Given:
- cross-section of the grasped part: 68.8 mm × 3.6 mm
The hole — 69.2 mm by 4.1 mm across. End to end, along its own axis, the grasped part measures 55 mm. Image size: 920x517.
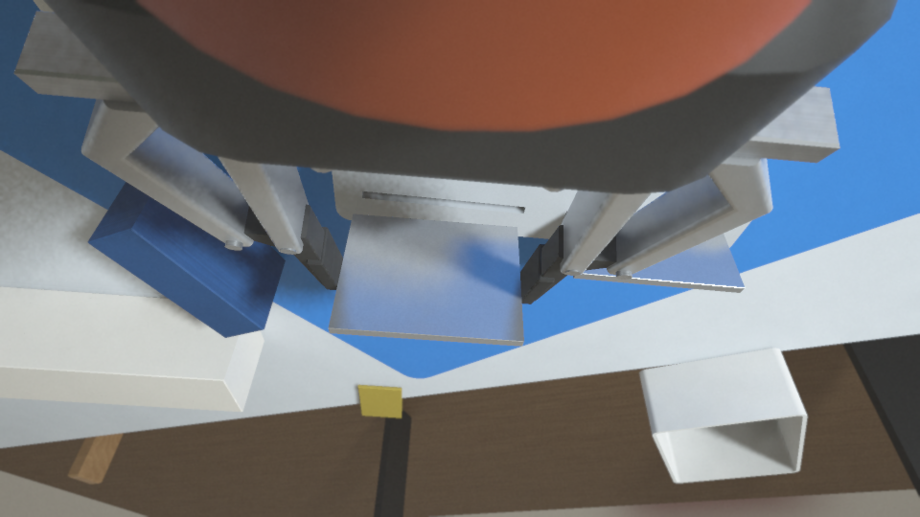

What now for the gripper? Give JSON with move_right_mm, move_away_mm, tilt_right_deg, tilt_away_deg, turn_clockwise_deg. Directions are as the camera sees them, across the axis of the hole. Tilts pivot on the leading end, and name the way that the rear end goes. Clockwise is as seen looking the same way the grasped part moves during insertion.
{"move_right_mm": 3.0, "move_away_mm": -4.3, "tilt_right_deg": 0, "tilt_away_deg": 0, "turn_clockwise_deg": 1}
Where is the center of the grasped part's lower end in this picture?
(435, 223)
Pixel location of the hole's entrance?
(444, 202)
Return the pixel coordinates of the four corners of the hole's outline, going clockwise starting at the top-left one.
(362, 191), (525, 207), (523, 213), (362, 198)
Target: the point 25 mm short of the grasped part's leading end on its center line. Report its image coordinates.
(432, 270)
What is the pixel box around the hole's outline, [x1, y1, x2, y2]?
[362, 191, 525, 213]
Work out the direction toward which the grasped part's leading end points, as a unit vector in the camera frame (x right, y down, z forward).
[0.03, -0.78, 0.63]
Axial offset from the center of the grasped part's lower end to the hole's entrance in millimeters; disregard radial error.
8.1 mm
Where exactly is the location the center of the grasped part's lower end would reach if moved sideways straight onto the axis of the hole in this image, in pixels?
(443, 216)
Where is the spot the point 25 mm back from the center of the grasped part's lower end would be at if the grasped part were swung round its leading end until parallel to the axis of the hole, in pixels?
(432, 270)
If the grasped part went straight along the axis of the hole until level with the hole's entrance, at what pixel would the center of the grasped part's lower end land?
(436, 209)
